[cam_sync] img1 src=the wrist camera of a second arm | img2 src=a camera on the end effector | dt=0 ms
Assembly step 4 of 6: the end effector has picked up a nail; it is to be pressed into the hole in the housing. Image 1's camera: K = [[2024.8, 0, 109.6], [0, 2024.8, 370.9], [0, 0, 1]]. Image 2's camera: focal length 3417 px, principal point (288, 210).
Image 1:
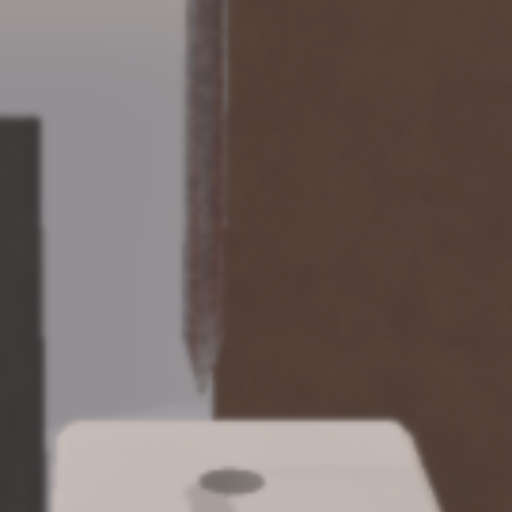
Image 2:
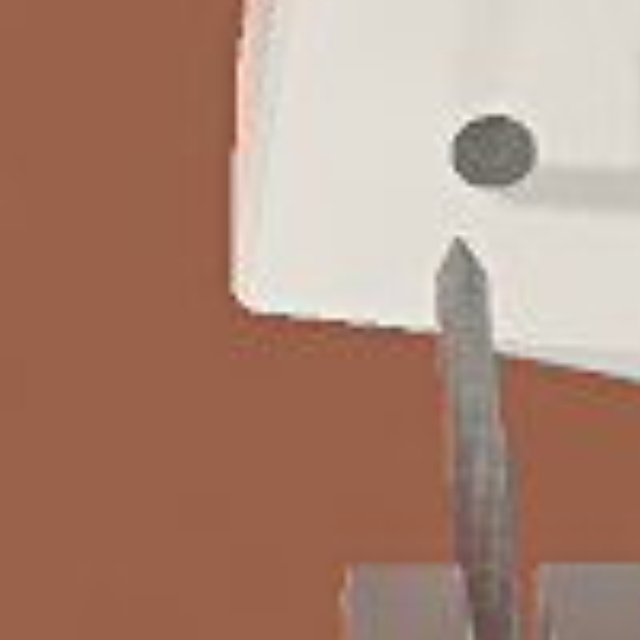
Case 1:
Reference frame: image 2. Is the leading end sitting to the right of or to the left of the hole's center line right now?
Left
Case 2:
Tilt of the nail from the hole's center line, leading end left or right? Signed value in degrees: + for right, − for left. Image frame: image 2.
1
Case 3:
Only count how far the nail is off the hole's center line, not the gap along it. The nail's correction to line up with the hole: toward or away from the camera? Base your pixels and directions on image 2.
Toward
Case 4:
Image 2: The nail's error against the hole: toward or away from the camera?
Away
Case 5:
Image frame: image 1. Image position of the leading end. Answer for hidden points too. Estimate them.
(201, 393)
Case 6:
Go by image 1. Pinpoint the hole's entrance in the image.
(231, 481)
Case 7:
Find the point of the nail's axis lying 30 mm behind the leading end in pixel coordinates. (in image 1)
(206, 50)
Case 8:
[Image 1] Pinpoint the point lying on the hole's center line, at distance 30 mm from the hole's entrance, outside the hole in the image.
(239, 144)
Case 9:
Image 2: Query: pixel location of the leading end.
(458, 238)
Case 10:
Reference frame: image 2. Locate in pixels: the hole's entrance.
(493, 152)
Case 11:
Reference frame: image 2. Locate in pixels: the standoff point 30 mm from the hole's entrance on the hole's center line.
(521, 403)
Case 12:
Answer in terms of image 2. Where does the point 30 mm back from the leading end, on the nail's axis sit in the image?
(477, 506)
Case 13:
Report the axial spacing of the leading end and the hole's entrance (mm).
7.3 mm
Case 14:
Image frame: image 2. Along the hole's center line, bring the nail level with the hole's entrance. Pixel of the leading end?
(453, 182)
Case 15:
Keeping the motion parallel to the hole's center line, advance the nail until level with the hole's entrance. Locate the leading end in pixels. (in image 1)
(200, 471)
